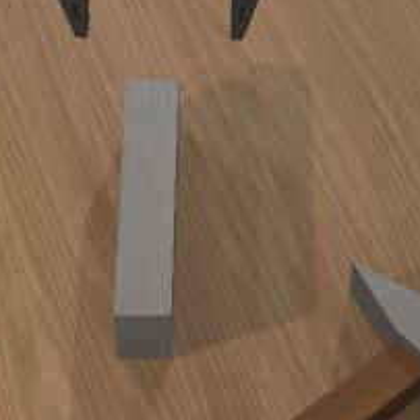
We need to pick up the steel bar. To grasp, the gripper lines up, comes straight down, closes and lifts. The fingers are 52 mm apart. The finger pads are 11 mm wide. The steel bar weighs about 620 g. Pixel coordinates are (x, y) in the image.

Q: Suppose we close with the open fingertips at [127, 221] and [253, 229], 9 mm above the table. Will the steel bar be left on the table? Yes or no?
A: Yes
